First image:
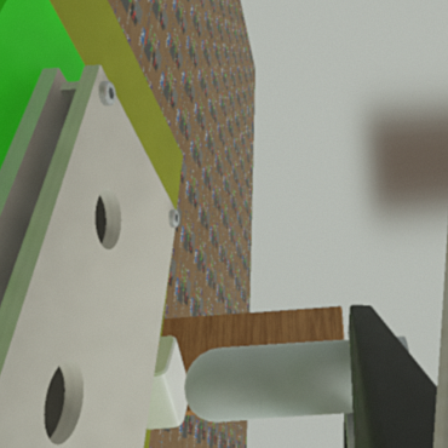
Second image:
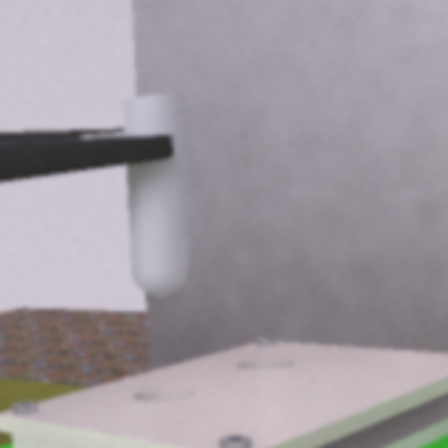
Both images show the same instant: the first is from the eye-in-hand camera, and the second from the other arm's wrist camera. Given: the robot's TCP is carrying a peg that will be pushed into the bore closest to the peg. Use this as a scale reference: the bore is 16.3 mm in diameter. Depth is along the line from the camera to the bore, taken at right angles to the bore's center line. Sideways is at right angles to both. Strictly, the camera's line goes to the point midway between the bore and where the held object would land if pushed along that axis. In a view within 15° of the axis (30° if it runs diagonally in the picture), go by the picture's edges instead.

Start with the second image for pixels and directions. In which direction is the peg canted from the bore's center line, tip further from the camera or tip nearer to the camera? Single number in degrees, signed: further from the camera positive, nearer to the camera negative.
0
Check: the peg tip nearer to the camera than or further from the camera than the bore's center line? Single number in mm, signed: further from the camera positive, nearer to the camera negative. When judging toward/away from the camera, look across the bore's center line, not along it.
1.2
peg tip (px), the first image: [186, 386]
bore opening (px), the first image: [65, 400]
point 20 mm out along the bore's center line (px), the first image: [159, 393]
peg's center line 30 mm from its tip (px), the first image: [327, 376]
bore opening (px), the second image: [164, 394]
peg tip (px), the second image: [160, 295]
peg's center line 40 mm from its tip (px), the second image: [154, 129]
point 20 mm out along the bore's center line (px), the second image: [161, 318]
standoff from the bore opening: 25.7 mm
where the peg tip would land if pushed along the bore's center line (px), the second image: [165, 393]
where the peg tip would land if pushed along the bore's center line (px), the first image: [65, 394]
